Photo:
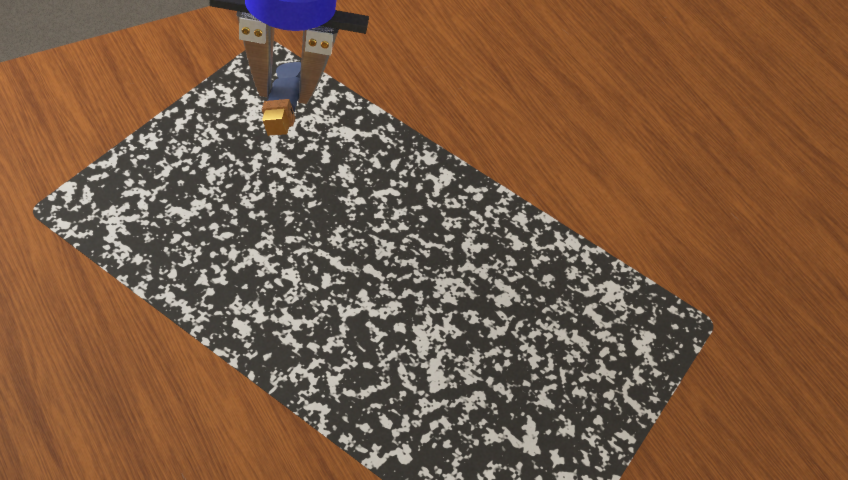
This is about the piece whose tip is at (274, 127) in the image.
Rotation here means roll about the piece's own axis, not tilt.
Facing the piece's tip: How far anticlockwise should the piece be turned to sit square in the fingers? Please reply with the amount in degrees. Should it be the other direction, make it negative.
-18
